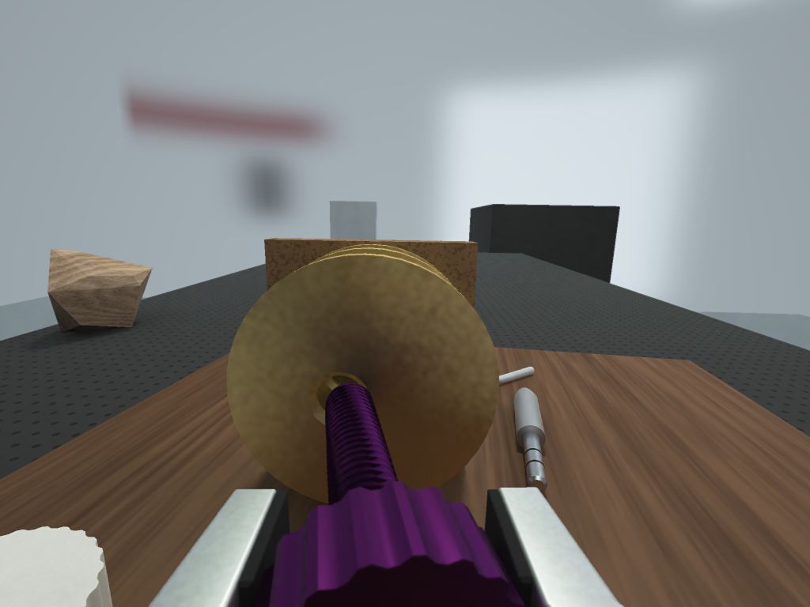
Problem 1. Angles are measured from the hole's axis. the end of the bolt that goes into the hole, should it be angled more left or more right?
right
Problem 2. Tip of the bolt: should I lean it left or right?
Right.
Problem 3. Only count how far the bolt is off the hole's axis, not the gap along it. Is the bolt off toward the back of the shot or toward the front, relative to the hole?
Toward the front
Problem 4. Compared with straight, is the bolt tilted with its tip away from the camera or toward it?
It's tilted with its tip away from the camera.
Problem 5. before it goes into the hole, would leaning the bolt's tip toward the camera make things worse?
no
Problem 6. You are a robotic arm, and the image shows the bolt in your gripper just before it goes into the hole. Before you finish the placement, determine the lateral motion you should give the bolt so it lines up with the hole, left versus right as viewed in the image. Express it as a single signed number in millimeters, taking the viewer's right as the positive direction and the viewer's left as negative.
-2.5 mm
